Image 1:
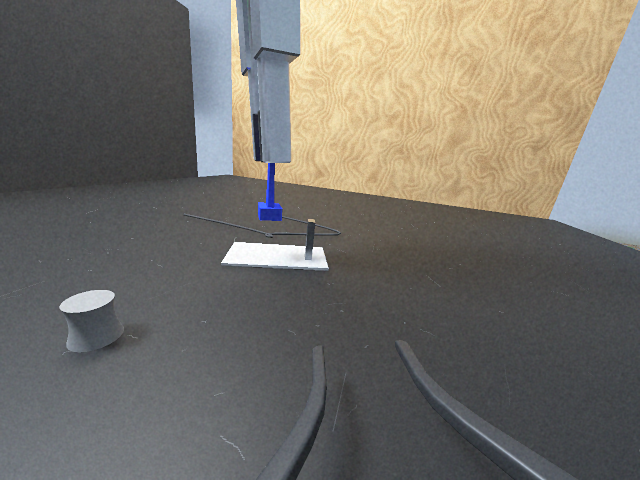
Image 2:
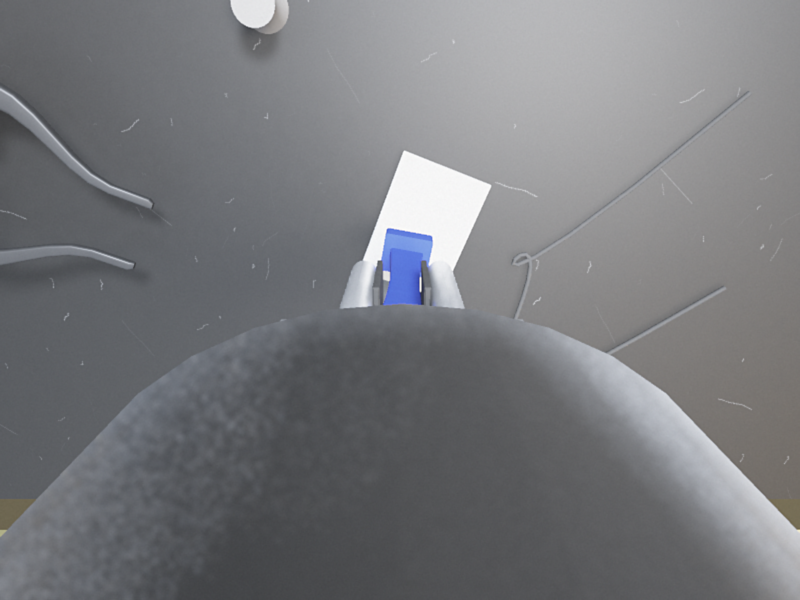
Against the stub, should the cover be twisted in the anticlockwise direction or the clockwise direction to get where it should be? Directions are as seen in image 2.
clockwise
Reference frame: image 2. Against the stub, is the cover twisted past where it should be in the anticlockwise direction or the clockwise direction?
anticlockwise
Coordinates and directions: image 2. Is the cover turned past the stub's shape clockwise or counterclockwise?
counterclockwise
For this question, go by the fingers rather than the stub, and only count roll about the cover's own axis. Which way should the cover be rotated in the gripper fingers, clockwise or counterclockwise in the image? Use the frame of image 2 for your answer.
Counterclockwise
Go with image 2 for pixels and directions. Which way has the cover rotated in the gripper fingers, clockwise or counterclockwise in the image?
Clockwise
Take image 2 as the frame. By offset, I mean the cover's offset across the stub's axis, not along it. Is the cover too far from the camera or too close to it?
Too close to the camera, by 31.3 mm.
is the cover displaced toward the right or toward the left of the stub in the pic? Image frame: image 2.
toward the right
